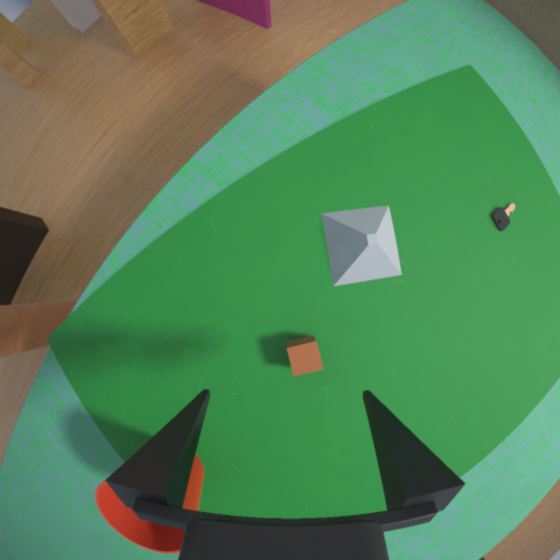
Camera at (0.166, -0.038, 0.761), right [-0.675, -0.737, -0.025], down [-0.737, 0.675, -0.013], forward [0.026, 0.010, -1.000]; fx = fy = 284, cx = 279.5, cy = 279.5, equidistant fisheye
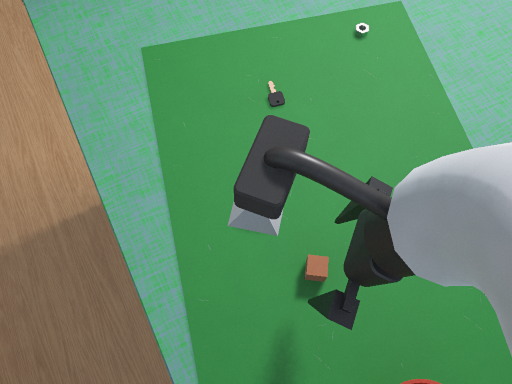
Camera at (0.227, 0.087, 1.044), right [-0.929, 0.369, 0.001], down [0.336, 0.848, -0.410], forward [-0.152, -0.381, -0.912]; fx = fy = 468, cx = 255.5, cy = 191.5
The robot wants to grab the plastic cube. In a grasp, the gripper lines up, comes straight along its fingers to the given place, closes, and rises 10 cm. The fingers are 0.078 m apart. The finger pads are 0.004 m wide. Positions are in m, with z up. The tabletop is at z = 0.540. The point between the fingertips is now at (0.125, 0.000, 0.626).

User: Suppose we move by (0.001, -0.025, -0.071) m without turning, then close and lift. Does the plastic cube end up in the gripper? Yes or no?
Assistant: No
